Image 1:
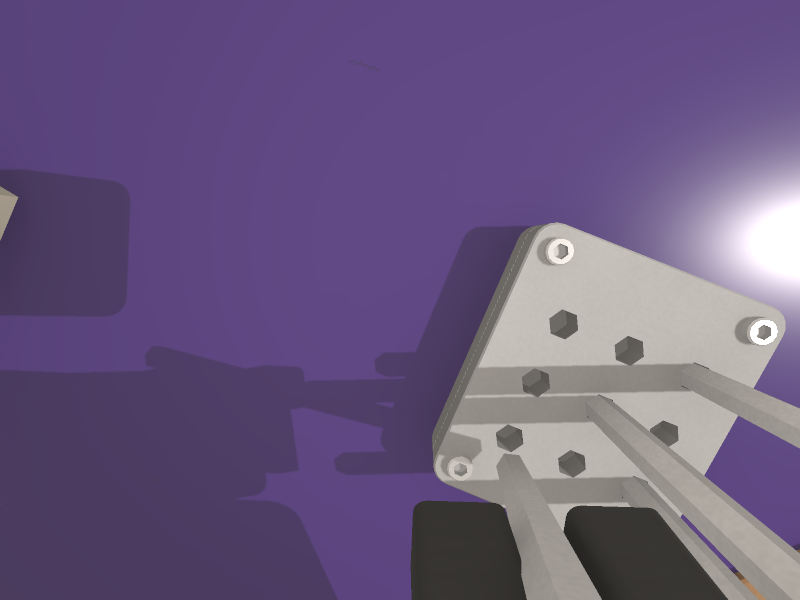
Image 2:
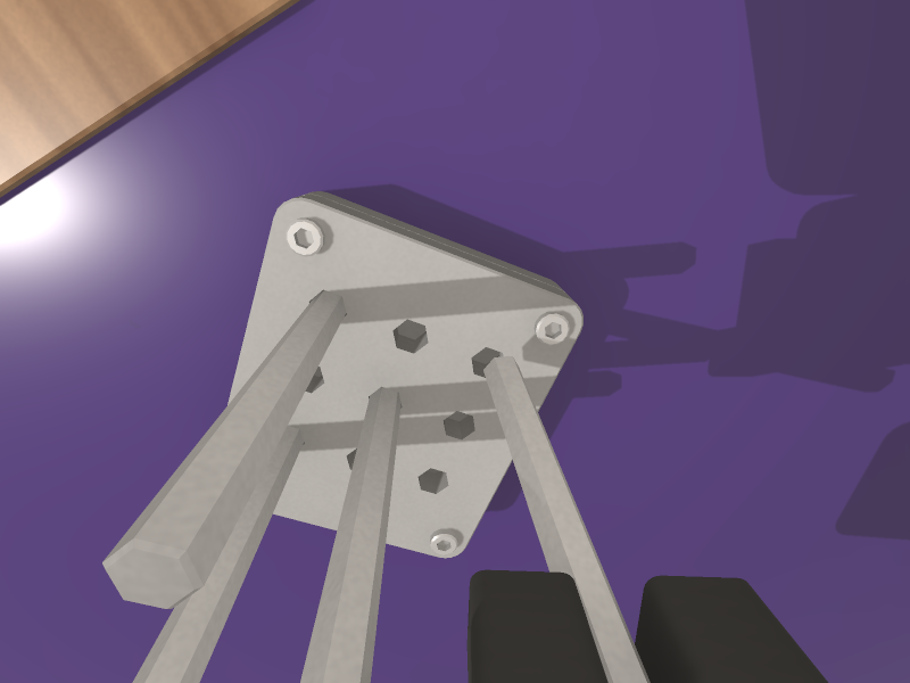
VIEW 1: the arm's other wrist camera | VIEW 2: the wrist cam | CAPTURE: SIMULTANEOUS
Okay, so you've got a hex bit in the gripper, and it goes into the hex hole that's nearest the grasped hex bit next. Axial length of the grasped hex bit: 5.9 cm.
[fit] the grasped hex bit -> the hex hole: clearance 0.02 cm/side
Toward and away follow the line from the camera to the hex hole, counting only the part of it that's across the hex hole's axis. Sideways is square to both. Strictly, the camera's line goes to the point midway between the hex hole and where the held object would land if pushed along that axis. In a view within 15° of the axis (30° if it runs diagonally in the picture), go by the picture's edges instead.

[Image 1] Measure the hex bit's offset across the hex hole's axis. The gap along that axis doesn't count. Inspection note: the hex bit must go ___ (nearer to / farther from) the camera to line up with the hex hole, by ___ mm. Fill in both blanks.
Nearer to, 2.0 mm
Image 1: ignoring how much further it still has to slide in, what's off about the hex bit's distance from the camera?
it's too far
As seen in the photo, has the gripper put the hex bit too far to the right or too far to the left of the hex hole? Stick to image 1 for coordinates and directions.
It has put it too far to the left.
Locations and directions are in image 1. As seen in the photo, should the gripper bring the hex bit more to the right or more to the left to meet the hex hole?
It should bring it more to the right.
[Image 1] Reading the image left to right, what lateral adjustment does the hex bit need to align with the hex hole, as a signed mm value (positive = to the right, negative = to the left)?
+2.0 mm
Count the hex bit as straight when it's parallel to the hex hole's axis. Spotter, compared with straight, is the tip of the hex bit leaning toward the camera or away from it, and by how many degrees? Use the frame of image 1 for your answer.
Away from the camera, 20°
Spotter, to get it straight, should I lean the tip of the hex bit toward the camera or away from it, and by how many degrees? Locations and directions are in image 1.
Toward the camera, 20°
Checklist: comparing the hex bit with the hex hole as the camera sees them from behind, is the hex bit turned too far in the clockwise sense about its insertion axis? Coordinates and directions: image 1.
No
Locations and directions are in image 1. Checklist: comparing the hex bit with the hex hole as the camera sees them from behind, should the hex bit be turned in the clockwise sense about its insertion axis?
Yes
